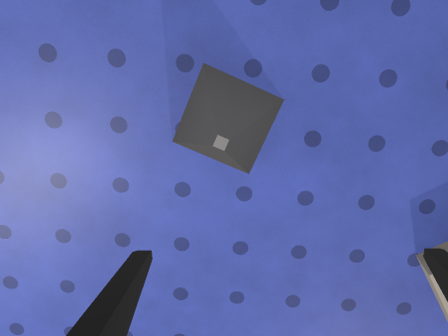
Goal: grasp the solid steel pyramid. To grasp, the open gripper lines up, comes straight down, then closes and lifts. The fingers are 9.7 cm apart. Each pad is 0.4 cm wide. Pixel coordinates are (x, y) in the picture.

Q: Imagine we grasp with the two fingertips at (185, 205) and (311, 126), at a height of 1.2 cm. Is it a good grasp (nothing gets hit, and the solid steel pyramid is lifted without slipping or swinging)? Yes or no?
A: No
